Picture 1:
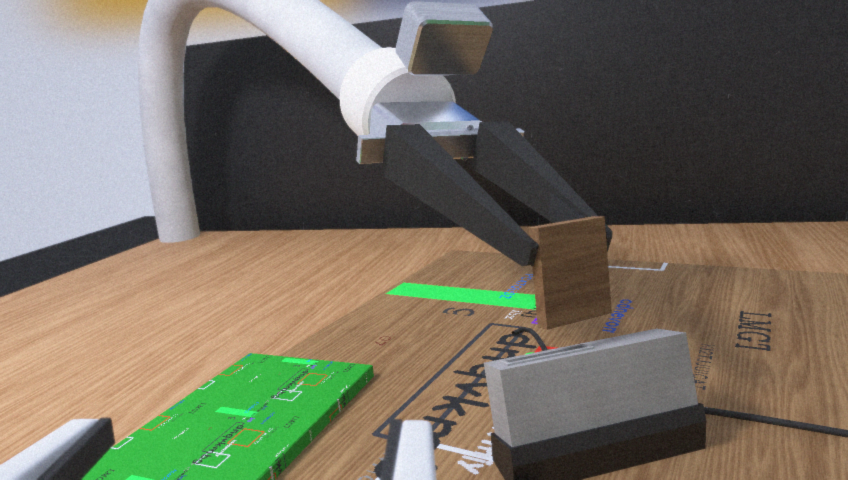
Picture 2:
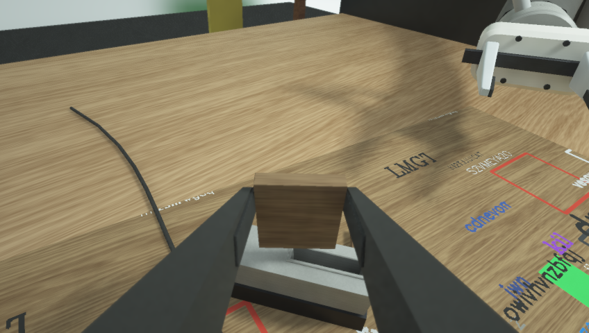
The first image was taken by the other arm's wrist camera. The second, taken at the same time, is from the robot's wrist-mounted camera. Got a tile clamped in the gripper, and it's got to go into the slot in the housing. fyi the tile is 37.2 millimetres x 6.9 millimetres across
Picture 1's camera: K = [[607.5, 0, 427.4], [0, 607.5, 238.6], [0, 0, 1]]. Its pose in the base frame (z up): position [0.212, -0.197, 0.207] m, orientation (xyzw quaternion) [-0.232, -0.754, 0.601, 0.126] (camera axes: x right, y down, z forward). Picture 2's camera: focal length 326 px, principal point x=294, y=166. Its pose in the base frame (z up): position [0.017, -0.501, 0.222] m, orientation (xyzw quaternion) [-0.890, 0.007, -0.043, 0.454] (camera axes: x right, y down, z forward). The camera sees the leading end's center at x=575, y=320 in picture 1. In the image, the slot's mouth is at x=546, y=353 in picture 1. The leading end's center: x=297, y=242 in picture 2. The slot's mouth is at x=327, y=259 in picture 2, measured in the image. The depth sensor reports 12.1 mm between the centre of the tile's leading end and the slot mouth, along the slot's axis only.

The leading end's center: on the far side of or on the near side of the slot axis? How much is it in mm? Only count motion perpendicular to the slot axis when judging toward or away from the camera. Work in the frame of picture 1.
far side, 6.3 mm
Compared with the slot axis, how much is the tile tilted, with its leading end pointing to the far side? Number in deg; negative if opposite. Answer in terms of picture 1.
8
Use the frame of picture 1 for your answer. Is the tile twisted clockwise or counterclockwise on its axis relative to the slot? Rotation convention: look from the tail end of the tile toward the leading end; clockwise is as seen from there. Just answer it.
counterclockwise
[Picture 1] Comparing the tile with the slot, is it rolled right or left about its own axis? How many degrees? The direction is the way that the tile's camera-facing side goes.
right, 13°
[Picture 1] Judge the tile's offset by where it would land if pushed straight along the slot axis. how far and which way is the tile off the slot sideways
15.0 mm right
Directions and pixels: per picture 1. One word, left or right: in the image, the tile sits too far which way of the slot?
right
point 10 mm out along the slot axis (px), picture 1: x=543, y=330
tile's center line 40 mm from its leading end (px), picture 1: x=568, y=233
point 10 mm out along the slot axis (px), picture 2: x=329, y=252
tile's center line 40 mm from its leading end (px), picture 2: x=300, y=187
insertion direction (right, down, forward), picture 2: [0.00, 0.62, 0.79]
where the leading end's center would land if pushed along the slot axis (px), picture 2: x=296, y=252
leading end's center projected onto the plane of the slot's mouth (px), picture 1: x=579, y=346
